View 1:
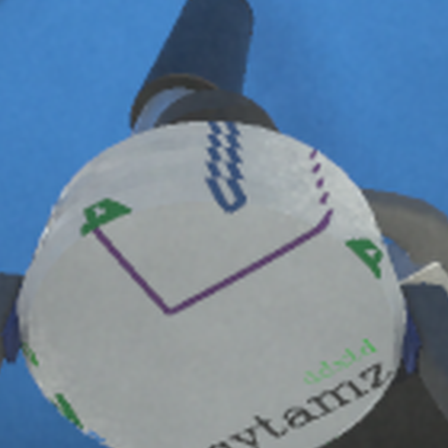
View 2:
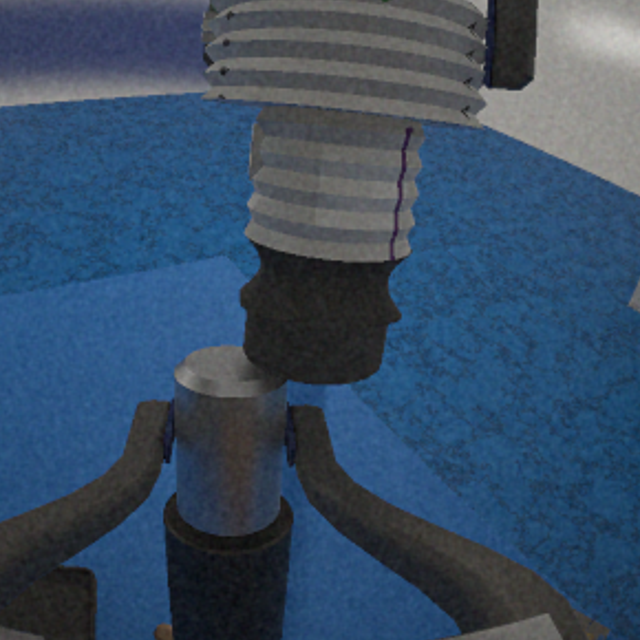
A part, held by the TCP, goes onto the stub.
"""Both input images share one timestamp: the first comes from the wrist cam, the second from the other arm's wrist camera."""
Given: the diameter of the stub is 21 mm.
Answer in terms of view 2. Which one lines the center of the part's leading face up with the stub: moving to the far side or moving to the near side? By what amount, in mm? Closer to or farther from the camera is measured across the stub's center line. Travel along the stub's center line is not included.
near side, 3 mm

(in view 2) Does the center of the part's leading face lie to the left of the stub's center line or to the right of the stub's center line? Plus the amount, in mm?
right, 15 mm
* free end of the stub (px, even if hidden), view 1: (160, 190)
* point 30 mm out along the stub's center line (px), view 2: (236, 200)
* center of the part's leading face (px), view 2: (312, 353)

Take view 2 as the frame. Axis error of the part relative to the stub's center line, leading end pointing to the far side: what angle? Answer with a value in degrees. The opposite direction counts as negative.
2
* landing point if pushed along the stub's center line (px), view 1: (215, 147)
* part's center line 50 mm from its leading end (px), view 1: (212, 295)
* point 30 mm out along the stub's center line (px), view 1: (134, 268)
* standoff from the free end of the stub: 1 mm
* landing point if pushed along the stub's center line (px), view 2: (311, 359)
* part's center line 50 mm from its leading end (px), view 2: (345, 83)
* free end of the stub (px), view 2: (231, 362)

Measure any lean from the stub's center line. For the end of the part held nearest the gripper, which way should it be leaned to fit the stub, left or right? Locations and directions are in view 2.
left

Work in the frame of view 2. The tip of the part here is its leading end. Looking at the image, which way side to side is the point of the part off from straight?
Left
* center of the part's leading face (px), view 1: (214, 150)
